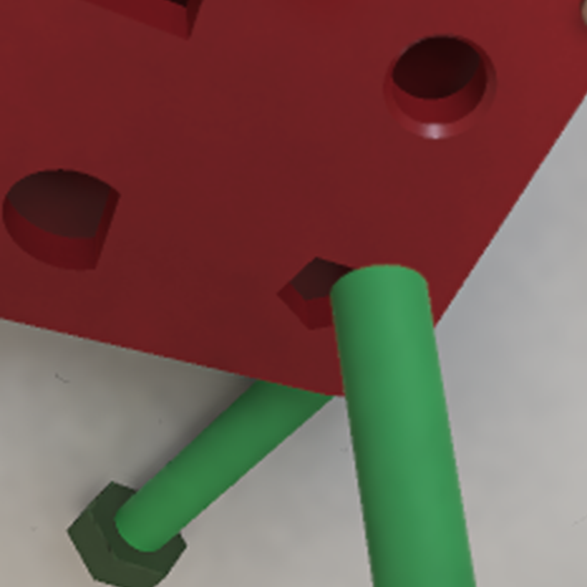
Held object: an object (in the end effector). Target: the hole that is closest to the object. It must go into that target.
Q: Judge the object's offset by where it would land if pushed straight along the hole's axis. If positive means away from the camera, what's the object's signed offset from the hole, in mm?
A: +2 mm
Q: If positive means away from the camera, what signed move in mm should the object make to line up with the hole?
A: -2 mm
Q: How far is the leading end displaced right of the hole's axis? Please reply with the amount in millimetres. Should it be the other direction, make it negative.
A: -13
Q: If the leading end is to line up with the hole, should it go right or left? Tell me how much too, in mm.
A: 13 mm right
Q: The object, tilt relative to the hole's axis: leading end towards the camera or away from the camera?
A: towards
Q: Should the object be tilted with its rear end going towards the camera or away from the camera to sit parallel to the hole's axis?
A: towards
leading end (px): (379, 291)
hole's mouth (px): (440, 88)
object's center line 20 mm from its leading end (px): (403, 448)
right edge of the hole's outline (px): (488, 78)
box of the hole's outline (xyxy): [392, 42, 488, 130]
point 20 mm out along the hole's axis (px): (465, 193)
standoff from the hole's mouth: 31 mm
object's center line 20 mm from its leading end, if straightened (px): (402, 422)
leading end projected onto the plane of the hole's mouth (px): (348, 118)
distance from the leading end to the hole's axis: 13 mm
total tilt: 16°
